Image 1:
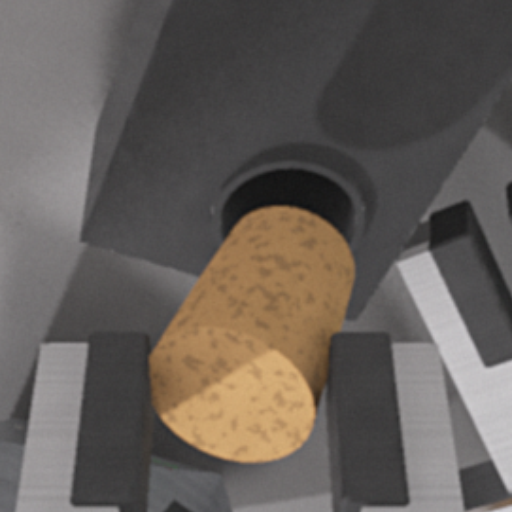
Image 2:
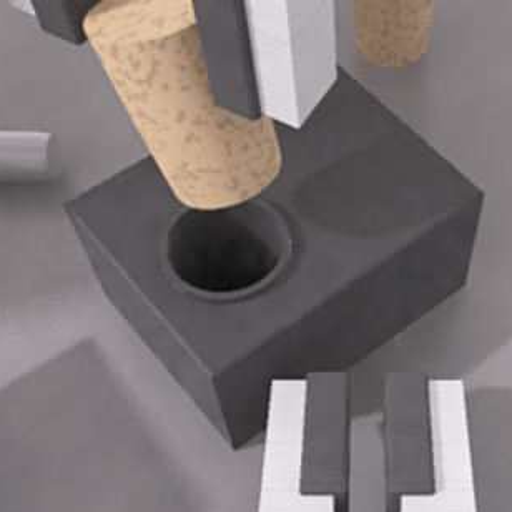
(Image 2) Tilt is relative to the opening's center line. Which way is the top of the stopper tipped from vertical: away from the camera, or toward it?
away
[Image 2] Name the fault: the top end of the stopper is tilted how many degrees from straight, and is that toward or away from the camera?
15 degrees away from the camera
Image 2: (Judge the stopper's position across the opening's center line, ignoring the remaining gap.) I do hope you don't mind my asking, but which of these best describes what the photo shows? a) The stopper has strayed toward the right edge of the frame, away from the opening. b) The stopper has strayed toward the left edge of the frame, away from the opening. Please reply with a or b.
a
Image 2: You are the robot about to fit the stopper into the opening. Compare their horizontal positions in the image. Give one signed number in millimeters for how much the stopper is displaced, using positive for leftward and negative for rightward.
-2.9 mm
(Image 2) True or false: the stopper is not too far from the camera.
False
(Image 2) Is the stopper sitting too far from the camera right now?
Yes
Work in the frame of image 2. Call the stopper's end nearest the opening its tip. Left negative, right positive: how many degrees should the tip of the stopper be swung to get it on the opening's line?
-9°
